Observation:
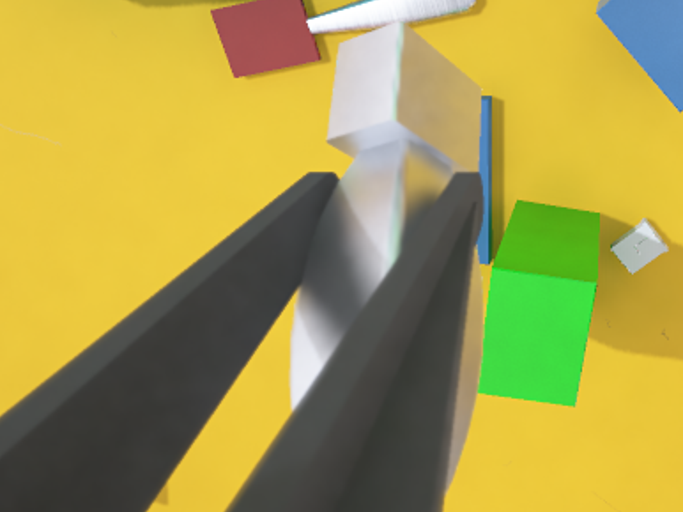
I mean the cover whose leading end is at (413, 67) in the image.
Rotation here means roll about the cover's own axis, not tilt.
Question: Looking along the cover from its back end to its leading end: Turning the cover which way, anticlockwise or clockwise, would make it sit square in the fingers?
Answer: Clockwise
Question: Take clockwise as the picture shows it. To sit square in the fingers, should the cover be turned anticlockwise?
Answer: No
